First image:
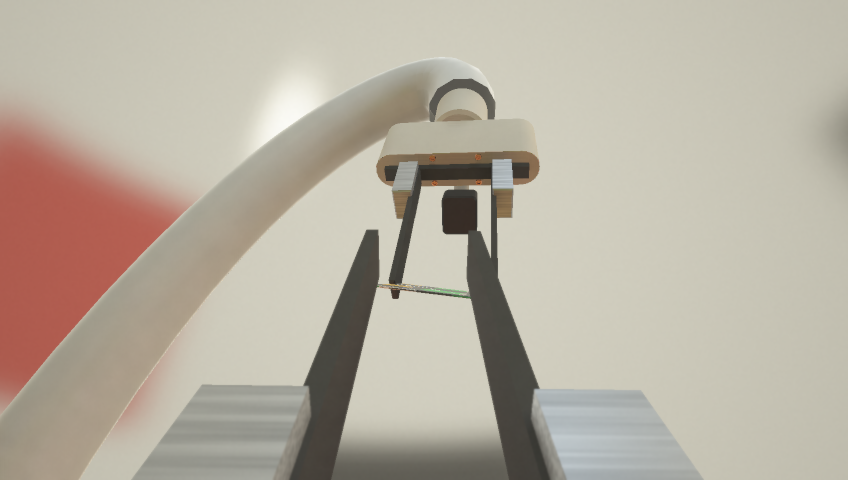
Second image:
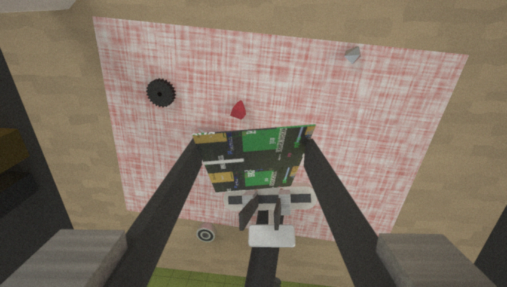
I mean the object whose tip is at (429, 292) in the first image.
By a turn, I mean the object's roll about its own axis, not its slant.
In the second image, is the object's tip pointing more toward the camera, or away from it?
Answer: away
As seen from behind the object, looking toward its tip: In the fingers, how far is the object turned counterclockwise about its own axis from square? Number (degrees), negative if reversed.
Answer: 6
